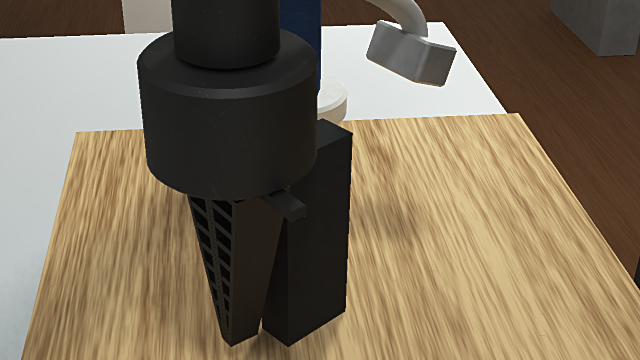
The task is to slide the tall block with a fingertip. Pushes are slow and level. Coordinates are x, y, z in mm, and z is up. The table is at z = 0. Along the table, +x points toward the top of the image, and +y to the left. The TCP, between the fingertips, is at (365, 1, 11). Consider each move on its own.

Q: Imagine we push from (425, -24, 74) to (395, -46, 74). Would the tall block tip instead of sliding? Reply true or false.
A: true

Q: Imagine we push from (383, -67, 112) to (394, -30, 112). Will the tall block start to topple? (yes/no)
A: yes
